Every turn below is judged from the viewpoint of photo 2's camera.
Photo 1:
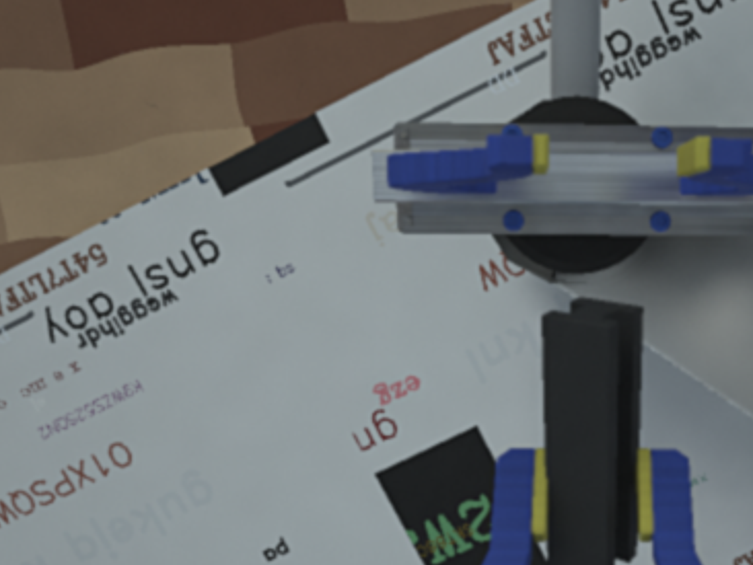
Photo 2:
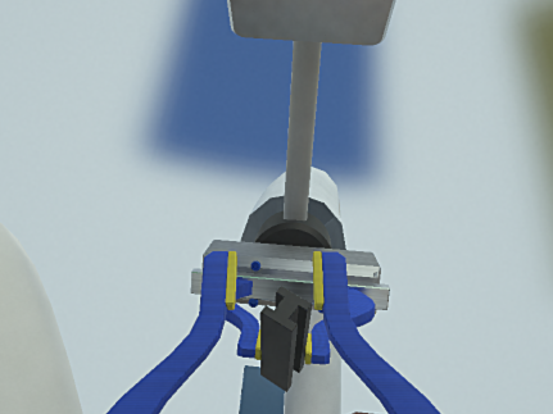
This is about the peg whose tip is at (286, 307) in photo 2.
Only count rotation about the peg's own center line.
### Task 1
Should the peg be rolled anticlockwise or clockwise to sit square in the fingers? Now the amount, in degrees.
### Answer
28.7° anticlockwise
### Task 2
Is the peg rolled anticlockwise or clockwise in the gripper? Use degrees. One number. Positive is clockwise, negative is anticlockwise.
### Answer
28.7
